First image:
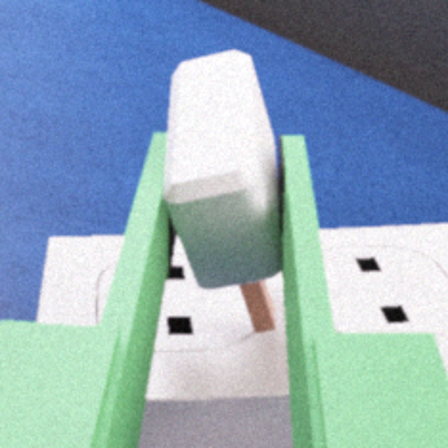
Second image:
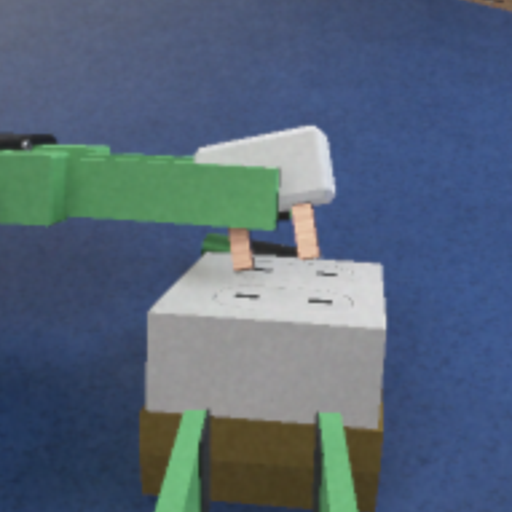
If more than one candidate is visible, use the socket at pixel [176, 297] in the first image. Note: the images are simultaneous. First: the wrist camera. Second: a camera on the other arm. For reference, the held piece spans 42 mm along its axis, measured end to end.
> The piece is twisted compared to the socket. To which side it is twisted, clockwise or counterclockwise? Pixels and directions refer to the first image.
Clockwise
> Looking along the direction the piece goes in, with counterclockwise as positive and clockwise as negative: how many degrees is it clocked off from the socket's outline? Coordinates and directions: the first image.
-8°
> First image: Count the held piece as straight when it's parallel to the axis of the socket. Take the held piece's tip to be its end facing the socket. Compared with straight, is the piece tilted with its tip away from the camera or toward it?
It's tilted with its tip away from the camera.
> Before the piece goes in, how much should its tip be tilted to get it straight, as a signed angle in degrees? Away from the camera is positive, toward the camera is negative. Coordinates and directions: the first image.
-15°
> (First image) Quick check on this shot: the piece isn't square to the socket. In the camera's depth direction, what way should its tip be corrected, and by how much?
Toward the camera, 15°
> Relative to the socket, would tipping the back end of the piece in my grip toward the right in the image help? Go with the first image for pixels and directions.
Yes
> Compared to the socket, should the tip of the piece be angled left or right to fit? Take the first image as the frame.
Left.
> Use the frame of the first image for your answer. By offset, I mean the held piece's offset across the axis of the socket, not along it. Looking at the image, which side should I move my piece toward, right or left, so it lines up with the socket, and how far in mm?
Left, 17.5 mm
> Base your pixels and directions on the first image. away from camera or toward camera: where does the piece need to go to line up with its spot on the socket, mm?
away from camera, 2.7 mm
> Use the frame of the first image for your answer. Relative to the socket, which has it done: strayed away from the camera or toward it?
toward
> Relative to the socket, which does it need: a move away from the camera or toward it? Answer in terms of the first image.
away
